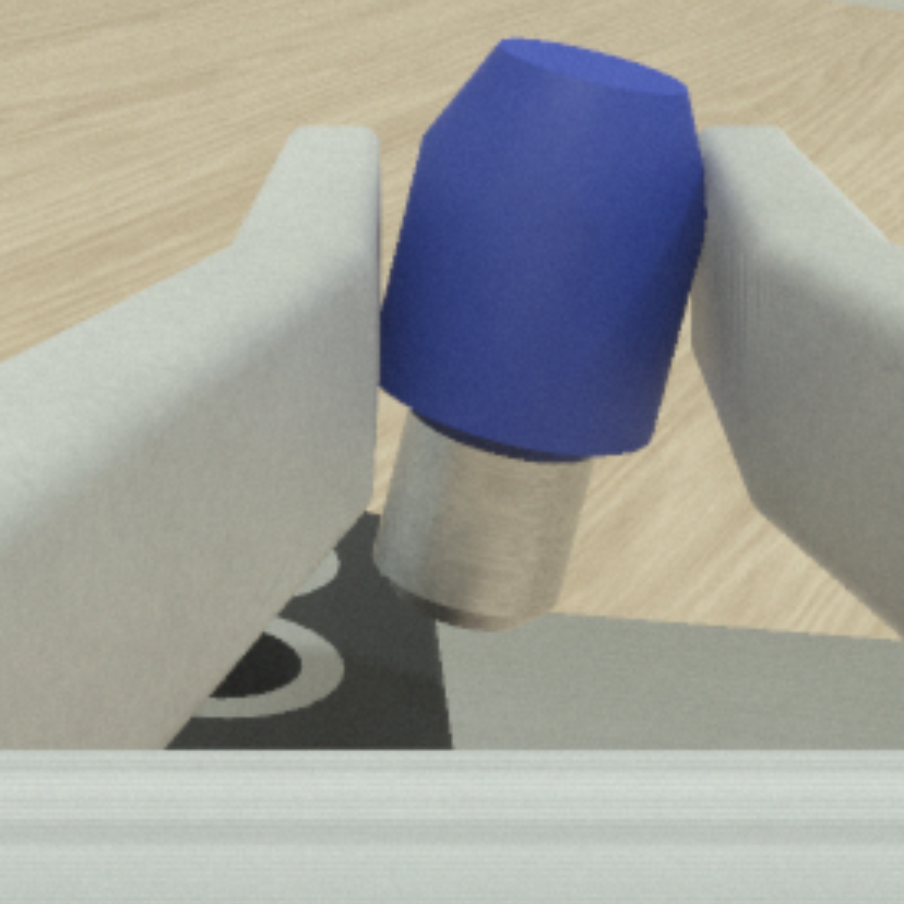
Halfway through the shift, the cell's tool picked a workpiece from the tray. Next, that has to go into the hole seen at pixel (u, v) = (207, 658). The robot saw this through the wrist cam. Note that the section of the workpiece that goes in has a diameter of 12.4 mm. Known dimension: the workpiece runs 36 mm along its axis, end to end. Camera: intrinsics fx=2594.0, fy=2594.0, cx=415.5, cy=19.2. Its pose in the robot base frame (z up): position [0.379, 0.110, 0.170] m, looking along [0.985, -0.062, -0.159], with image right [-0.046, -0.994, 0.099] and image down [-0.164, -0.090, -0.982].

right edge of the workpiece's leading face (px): (524, 616)
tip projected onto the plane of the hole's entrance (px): (447, 707)
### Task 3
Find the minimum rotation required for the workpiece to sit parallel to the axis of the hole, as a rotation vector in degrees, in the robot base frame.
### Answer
[-8, 1, 0]
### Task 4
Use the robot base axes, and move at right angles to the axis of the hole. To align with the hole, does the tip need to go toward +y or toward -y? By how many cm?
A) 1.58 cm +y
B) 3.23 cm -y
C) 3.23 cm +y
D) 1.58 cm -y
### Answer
A
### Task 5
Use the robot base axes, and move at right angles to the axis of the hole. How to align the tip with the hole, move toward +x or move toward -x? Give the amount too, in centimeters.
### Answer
+x, 0.49 cm
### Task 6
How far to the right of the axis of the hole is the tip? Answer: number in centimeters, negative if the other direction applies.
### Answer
+1.60
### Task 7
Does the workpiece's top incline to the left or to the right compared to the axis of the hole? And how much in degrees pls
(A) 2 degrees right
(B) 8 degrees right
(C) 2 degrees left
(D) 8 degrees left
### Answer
B
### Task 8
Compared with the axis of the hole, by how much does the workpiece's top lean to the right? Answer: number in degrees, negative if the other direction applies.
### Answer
+8
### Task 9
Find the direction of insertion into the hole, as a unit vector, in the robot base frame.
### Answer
[0.00, 0.00, -1.00]
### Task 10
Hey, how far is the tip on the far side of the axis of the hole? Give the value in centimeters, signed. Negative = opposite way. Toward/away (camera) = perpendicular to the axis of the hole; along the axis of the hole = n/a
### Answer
-0.40
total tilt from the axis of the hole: 8 degrees
